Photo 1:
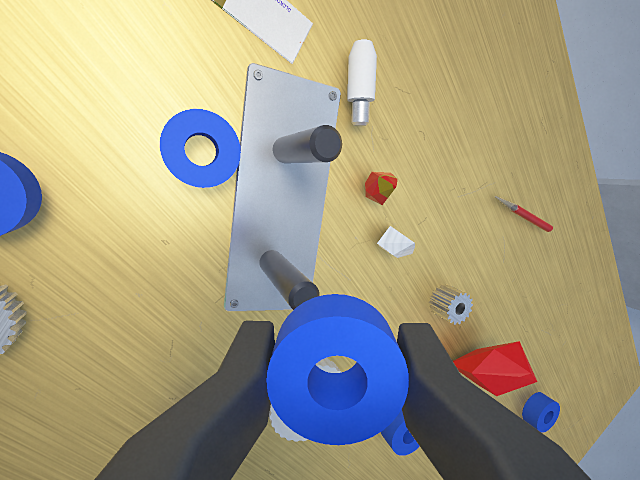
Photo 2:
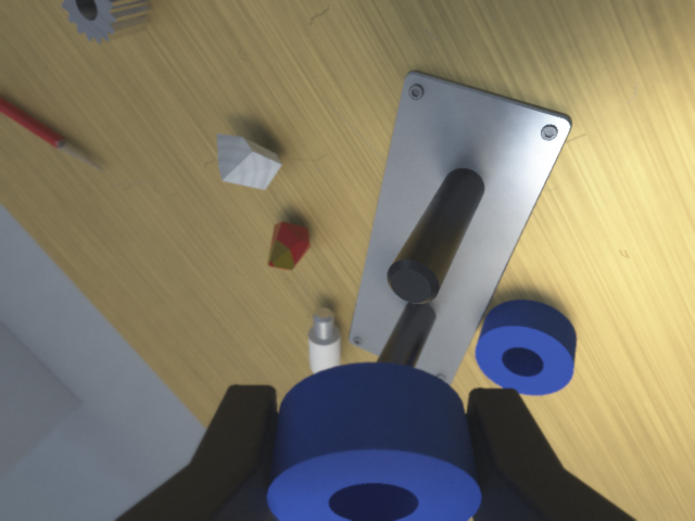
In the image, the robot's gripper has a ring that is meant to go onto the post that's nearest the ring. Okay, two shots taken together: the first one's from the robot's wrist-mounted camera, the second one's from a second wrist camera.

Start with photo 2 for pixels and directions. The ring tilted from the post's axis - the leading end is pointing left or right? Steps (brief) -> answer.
Leading end at (371, 419)
10 mm back along its center line: (372, 468)
If it were straight, that would be at (350, 462)
The difference has a component of 22.7 px right
At about 5.7 px/mm, that's 22.7 / 5.7 = 4.0 mm
Its tail end leans asin(4.0 / 10) = 24° that way, so its leading end points left
Answer: Left
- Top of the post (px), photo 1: (305, 298)
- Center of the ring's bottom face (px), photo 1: (335, 350)
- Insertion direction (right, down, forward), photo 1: [-0.39, -0.21, 0.90]
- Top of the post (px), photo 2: (410, 286)
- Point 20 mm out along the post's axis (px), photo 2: (382, 337)
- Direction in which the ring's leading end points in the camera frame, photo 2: [0.01, -0.64, 0.76]
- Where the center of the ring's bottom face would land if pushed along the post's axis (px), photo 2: (431, 293)
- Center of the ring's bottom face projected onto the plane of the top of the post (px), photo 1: (293, 299)
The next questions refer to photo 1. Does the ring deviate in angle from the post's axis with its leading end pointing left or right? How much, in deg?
Right, 23°
